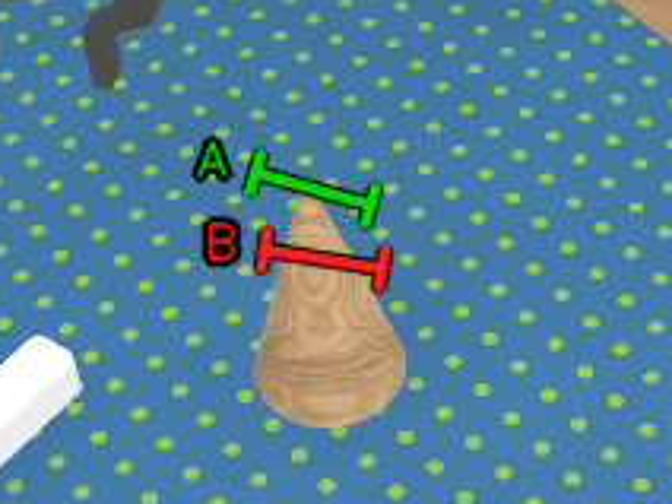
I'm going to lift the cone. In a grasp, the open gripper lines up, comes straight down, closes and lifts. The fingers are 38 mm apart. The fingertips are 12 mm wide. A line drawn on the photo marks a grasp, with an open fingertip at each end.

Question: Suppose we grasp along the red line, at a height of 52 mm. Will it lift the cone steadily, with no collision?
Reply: Yes
